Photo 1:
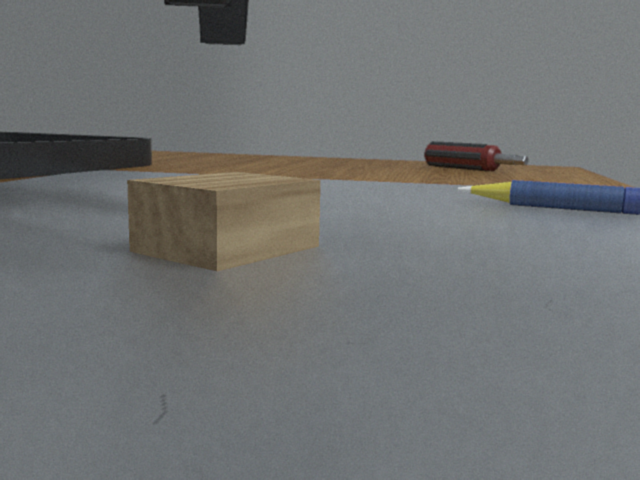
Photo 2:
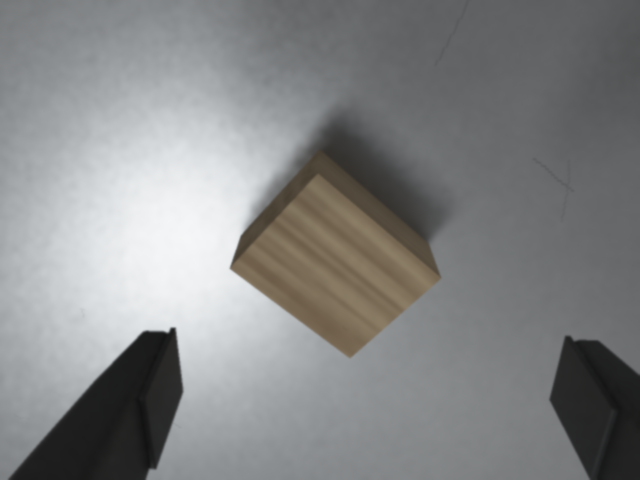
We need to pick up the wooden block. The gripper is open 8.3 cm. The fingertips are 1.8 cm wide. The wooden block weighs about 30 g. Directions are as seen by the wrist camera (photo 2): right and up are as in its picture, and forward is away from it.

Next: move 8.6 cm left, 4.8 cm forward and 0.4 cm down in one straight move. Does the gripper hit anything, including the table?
No
